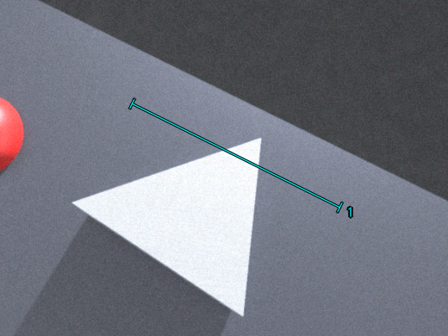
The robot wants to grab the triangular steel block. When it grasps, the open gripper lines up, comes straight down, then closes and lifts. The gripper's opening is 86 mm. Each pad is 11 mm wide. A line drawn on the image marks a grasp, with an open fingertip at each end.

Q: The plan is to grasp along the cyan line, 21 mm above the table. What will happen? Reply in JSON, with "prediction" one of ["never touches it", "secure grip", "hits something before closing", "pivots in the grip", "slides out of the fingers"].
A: {"prediction": "slides out of the fingers"}
